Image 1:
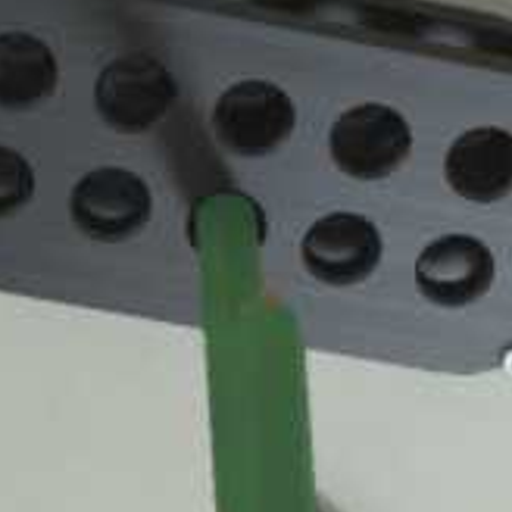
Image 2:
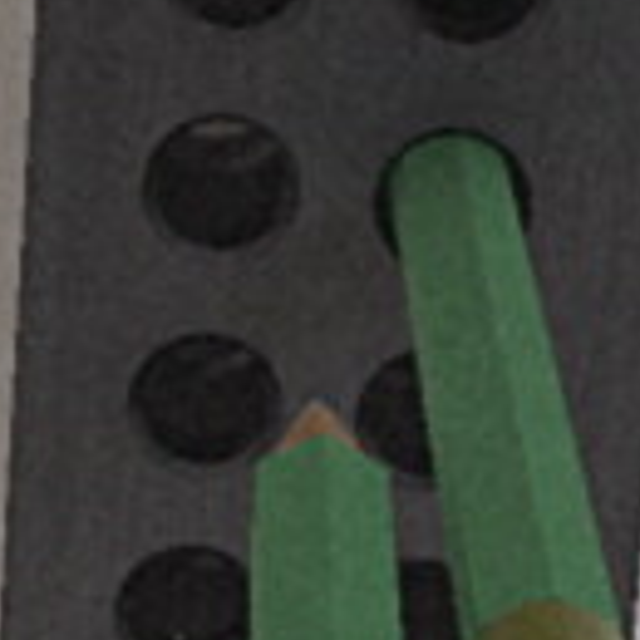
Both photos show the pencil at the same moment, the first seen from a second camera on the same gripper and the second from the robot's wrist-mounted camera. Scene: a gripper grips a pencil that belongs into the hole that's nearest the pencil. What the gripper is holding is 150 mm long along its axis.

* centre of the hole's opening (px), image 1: (253, 119)
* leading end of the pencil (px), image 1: (265, 286)
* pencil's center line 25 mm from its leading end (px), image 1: (268, 366)
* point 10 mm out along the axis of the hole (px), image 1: (256, 141)
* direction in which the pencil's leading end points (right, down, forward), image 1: [0.00, -0.32, 0.95]
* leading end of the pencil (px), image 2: (315, 406)
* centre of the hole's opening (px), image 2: (221, 190)
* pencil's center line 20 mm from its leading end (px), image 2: (320, 529)
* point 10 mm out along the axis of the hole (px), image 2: (222, 229)
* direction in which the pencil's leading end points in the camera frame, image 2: [0.00, -0.32, 0.95]
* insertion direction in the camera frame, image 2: [-0.02, -0.27, 0.96]
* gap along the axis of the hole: 49.3 mm
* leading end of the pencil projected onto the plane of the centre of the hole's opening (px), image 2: (296, 188)
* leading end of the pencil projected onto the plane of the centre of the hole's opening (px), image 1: (248, 155)
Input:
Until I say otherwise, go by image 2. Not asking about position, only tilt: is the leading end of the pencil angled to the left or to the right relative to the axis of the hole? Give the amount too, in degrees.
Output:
1° right
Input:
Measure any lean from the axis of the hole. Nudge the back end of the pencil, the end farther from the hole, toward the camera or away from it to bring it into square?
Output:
Toward the camera
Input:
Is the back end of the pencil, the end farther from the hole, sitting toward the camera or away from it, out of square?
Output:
Away from it
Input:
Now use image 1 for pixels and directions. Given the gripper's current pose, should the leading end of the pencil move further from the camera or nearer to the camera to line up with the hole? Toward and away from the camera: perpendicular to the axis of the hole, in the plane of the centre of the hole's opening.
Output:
nearer
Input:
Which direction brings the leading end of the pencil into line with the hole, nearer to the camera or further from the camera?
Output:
nearer
